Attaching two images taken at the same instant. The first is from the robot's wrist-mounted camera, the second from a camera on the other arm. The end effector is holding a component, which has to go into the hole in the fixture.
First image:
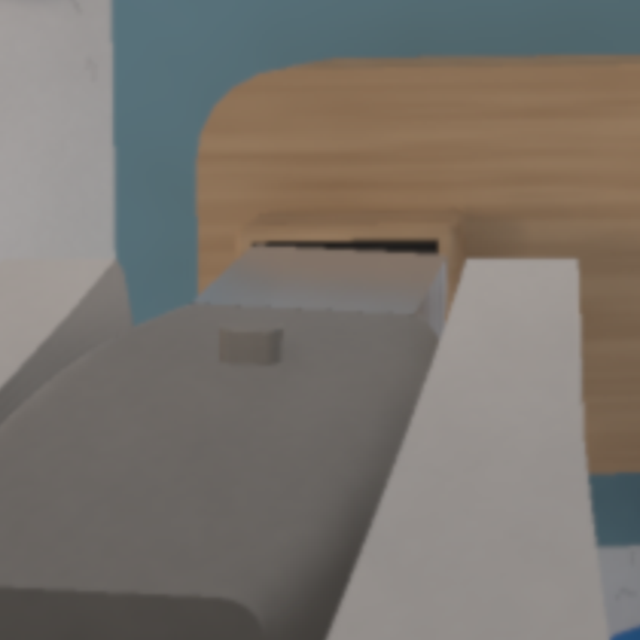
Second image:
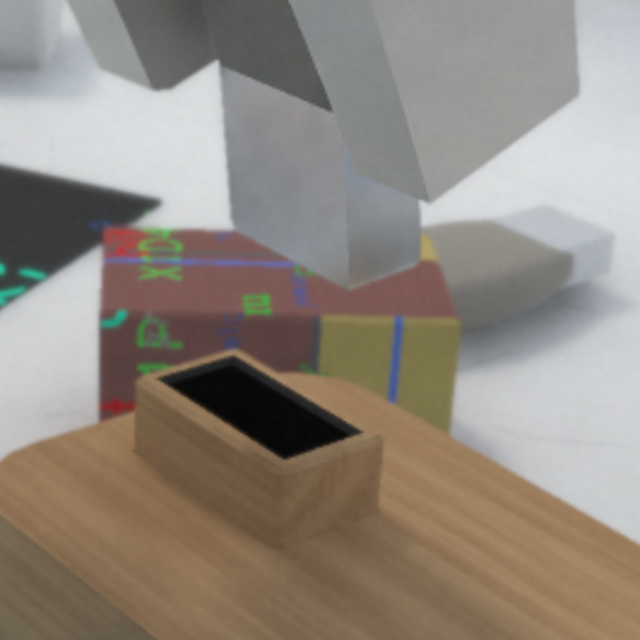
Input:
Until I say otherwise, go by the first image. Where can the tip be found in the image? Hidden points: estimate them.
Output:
(350, 289)

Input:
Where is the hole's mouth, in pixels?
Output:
(345, 285)

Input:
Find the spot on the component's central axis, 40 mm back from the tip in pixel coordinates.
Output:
(114, 608)

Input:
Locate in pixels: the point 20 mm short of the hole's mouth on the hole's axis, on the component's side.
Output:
(280, 352)

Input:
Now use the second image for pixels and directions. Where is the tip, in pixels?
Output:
(323, 247)

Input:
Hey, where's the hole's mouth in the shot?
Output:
(257, 404)

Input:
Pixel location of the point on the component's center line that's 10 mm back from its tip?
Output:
(317, 112)

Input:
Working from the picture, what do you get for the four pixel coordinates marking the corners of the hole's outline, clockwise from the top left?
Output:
(164, 379), (232, 358), (354, 431), (285, 455)

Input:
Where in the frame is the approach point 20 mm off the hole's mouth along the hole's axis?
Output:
(271, 145)

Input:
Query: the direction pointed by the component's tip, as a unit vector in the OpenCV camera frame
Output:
[0.05, 0.86, 0.50]

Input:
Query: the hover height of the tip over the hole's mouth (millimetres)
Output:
13.1 mm

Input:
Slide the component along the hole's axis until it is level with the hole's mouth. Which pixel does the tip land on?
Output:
(312, 412)

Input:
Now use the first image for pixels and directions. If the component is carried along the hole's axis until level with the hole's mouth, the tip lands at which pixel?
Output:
(385, 253)

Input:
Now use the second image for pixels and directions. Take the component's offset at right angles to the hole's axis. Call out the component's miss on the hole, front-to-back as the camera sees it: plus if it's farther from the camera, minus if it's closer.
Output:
-0.7 mm

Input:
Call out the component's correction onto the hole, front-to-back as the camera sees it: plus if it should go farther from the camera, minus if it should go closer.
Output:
+0.7 mm

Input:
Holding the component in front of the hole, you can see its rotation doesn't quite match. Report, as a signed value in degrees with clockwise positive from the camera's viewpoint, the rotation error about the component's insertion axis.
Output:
+3 degrees

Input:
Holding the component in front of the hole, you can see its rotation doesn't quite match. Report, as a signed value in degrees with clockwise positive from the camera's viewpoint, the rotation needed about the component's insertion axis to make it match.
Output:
-3 degrees

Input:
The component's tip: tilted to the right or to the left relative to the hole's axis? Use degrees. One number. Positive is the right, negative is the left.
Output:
6

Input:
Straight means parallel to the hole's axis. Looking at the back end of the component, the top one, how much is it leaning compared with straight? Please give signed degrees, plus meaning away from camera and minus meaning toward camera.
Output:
-3°

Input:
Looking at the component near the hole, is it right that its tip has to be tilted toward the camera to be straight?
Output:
Yes

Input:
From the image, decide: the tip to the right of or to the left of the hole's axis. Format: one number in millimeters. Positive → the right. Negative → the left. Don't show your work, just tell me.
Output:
4.1

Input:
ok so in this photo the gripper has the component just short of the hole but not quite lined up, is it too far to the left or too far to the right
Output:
too far to the right

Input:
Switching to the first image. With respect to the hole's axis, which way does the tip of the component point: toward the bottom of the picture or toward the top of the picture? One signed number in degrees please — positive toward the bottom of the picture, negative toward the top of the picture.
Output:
-6

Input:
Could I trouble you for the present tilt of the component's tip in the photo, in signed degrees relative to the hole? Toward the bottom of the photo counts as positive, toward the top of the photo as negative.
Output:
-6°
